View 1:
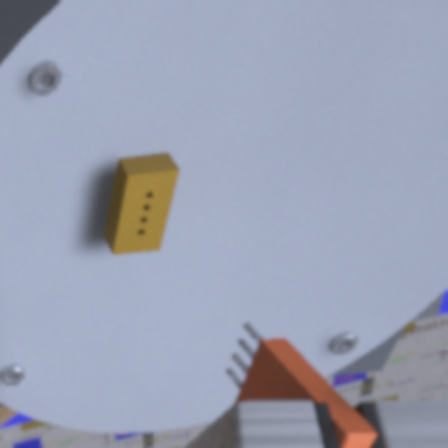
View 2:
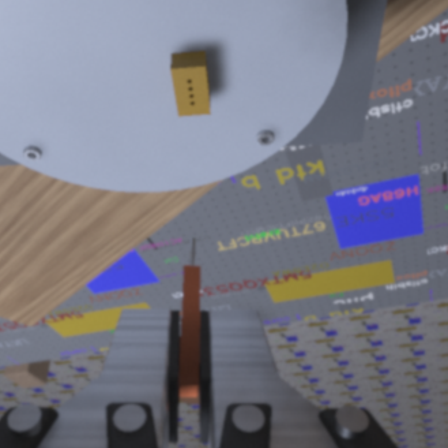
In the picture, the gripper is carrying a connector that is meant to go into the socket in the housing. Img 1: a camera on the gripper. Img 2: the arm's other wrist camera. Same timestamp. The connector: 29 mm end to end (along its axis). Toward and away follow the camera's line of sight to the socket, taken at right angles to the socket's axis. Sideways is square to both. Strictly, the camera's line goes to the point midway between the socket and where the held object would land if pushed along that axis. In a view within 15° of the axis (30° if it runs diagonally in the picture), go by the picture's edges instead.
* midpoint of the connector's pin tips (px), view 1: (237, 348)
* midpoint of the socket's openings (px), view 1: (144, 214)
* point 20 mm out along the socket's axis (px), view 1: (178, 275)
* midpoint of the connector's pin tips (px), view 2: (192, 246)
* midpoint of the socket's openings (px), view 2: (191, 92)
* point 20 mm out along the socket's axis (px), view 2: (190, 148)
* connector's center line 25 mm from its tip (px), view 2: (189, 366)
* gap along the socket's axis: 45 mm
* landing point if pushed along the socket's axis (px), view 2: (194, 104)
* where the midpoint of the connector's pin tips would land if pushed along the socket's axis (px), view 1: (147, 193)
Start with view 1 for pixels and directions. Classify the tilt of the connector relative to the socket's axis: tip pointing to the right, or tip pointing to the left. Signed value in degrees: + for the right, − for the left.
-6
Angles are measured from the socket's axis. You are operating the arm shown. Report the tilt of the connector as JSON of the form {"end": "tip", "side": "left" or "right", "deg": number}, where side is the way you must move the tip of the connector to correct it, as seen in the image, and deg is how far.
{"end": "tip", "side": "right", "deg": 6}
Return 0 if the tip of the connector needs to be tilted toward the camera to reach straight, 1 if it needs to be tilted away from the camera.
0
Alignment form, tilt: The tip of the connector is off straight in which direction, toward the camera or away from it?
The tip is off straight by 6° away from the camera.
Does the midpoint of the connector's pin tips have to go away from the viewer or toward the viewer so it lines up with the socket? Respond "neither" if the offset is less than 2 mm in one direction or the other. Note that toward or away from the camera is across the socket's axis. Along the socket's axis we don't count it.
away
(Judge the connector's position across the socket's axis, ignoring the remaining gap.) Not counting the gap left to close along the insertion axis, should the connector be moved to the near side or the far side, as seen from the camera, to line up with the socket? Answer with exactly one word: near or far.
far
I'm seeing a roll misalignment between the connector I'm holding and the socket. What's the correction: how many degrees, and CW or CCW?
6° CCW
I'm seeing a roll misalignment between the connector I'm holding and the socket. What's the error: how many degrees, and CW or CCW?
6° CW
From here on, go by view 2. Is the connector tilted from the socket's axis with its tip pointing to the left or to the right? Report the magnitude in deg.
right, 1°
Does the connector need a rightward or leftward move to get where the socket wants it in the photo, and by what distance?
Leftward, 1 mm
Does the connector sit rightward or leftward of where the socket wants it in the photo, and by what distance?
Rightward, 1 mm
